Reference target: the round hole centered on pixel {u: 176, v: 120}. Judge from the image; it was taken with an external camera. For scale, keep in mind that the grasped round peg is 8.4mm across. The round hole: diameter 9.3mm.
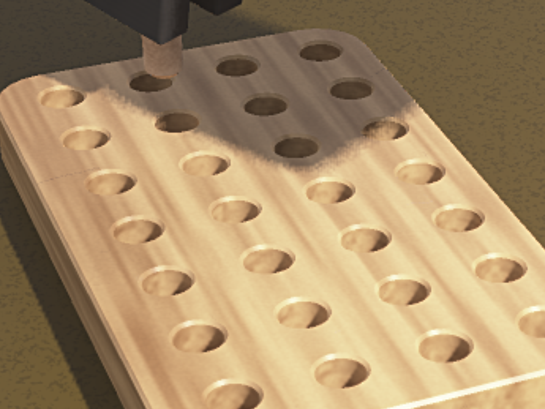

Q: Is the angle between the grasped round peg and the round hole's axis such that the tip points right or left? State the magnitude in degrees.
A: 0°
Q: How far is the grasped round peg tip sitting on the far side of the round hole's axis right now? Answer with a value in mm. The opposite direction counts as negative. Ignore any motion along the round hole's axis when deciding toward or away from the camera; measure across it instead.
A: 9.2
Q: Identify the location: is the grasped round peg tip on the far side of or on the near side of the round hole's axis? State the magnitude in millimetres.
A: far side, 9.2 mm
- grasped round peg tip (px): (164, 72)
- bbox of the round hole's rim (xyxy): [154, 110, 198, 131]
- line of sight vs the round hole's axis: 62°
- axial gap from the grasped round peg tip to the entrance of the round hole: 6.9 mm
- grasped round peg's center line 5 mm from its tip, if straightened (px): (162, 51)
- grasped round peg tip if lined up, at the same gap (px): (174, 91)
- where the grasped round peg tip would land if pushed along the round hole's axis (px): (166, 101)
